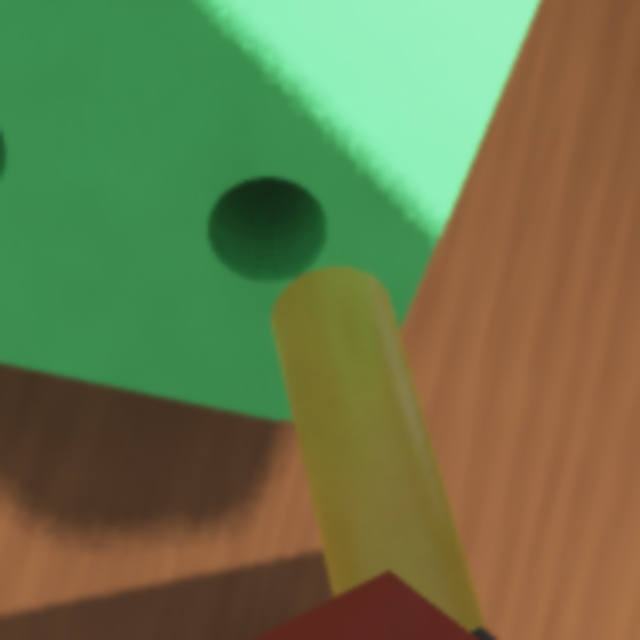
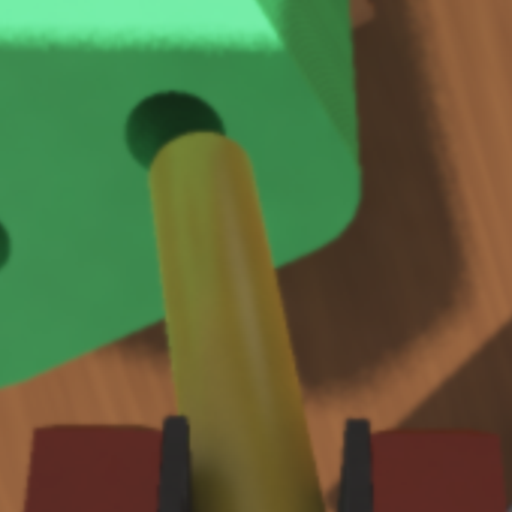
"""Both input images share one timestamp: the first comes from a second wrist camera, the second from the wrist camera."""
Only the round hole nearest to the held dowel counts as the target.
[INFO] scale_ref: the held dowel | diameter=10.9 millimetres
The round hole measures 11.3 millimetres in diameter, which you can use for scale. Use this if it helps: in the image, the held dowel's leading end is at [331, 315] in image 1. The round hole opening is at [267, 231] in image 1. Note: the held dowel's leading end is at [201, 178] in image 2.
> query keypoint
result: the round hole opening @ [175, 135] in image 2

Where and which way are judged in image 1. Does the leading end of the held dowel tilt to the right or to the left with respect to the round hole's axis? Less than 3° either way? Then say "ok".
Left
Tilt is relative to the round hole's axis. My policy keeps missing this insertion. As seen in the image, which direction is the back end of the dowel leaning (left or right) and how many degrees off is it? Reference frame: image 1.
Right, 5 degrees
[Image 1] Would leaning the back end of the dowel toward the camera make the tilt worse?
No
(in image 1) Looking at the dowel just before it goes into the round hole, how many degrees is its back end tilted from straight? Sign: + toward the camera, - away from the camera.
-6°
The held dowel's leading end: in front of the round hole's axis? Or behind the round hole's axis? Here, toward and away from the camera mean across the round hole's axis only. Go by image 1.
Behind
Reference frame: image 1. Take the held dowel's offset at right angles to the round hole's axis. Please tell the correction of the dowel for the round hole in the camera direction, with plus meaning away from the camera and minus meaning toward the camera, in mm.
-1 mm
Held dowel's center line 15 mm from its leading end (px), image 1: [362, 433]
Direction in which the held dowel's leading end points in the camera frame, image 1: [-0.21, -0.81, 0.55]
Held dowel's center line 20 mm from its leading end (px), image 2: [221, 298]
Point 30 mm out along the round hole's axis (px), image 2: [158, 306]
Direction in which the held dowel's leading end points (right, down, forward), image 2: [-0.13, -0.71, 0.69]
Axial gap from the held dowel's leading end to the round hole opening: 13 mm
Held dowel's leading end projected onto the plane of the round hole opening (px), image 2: [206, 109]
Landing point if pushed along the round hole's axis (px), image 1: [320, 232]
